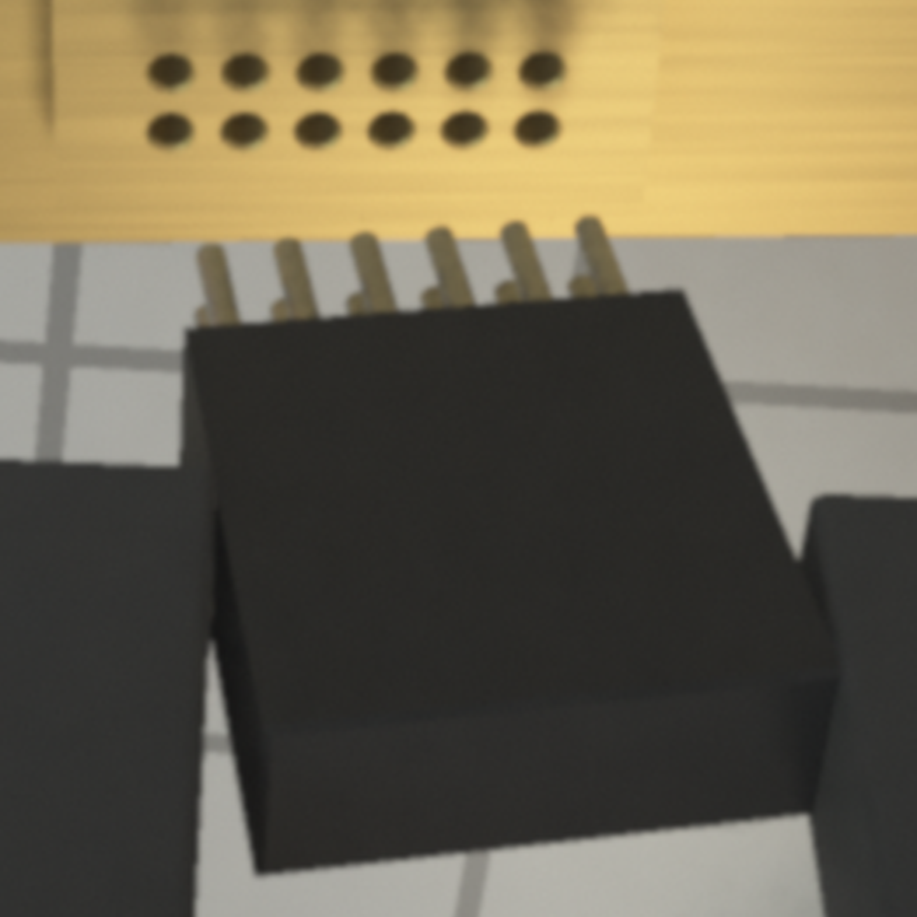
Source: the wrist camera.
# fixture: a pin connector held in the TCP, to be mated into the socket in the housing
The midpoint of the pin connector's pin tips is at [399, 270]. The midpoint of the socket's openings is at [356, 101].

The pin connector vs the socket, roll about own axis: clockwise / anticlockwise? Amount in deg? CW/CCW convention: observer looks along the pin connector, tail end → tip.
Clockwise, 1°
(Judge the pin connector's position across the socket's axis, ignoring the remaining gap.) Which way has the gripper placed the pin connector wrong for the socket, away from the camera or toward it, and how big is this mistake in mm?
Away from the camera, 3.8 mm.
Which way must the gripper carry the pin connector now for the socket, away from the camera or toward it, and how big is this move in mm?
Toward the camera, 3.8 mm.
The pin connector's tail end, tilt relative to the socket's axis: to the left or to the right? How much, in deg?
Right, 7°
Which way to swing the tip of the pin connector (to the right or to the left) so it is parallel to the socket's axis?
Right
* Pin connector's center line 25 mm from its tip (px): [523, 689]
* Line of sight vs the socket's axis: 38°
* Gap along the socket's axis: 7.8 mm
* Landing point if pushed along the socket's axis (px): [387, 160]
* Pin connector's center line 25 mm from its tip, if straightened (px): [444, 705]
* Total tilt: 7°
